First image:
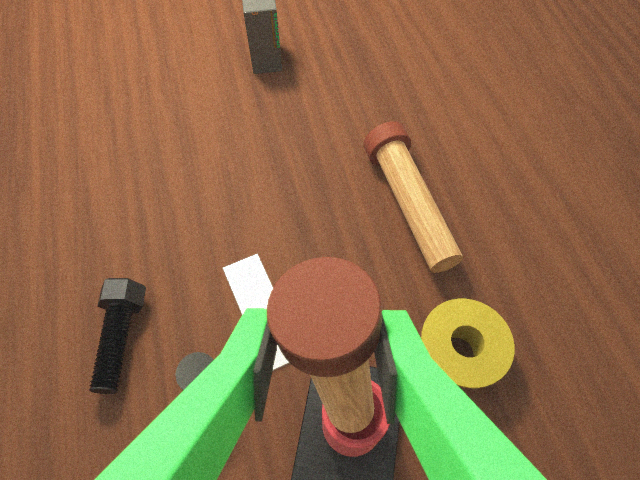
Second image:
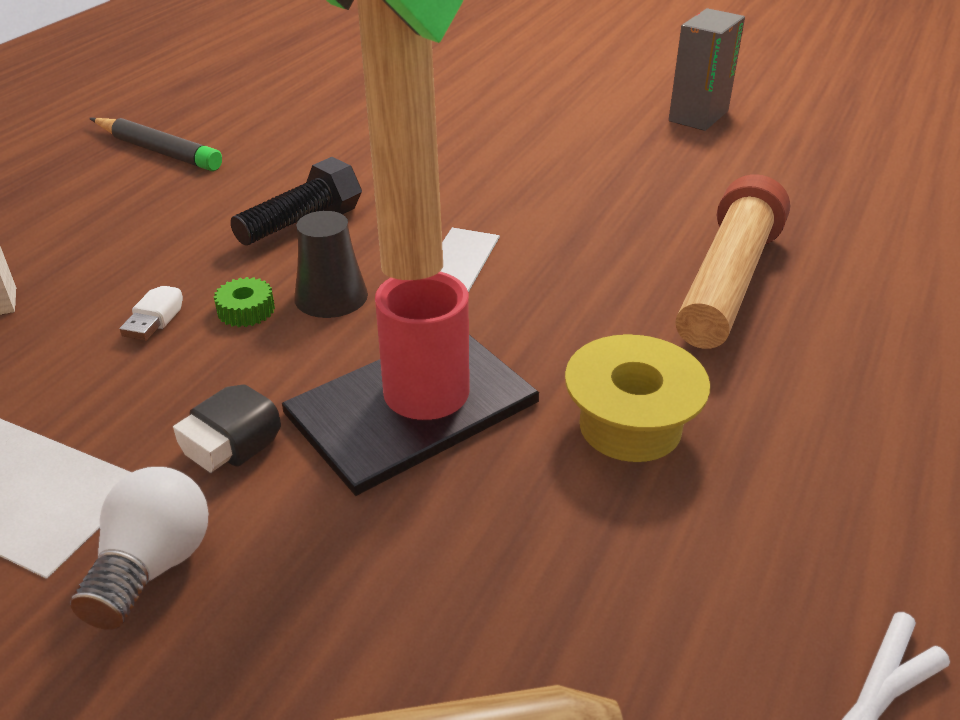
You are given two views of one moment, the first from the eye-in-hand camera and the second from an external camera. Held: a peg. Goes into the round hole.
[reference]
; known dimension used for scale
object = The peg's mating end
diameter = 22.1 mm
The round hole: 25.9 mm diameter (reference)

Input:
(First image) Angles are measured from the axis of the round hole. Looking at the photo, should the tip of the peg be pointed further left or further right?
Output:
It should be pointed further left.
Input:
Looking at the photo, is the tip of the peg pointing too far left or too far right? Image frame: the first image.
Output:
It's pointing too far right.
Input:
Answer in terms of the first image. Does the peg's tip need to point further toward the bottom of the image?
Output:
No
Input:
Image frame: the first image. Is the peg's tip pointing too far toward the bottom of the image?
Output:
Yes
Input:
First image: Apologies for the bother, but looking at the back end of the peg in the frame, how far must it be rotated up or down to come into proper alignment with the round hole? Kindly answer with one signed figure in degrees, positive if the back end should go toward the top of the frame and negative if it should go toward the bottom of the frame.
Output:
-5°
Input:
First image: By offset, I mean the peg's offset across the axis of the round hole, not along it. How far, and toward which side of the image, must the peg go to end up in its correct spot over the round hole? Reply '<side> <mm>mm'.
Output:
right 3.6mm
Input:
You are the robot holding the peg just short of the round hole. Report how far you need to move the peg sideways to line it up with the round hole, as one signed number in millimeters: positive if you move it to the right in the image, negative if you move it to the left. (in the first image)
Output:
+3.6 mm
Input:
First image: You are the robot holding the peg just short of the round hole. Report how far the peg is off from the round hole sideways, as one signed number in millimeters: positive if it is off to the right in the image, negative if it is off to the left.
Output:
-3.6 mm
